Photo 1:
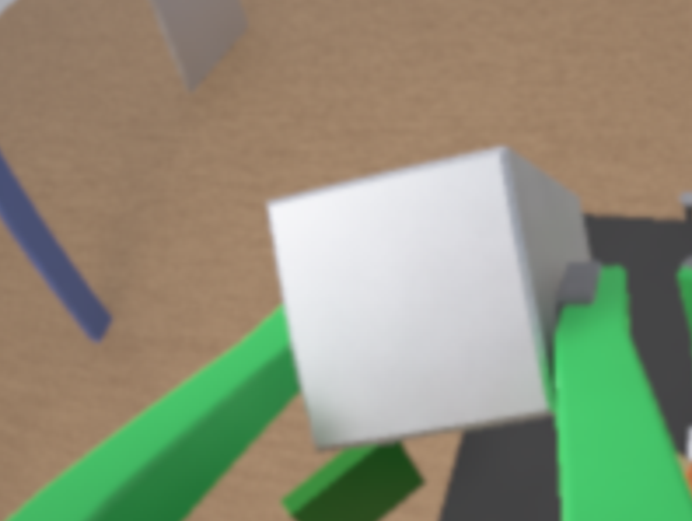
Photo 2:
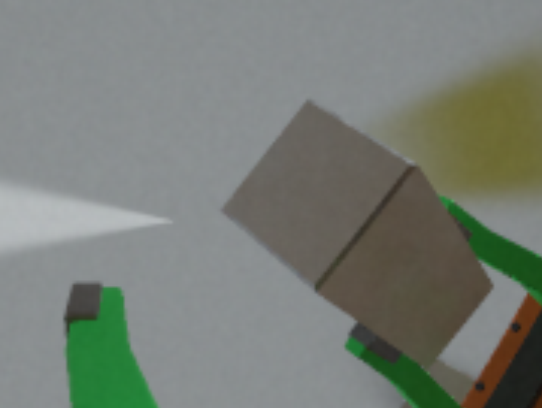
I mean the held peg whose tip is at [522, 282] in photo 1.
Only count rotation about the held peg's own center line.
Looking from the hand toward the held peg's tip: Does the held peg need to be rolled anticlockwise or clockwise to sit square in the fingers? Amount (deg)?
8 degrees clockwise

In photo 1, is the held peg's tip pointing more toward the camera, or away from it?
Away

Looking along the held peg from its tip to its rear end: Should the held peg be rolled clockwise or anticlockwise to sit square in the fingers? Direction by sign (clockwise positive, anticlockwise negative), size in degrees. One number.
-8
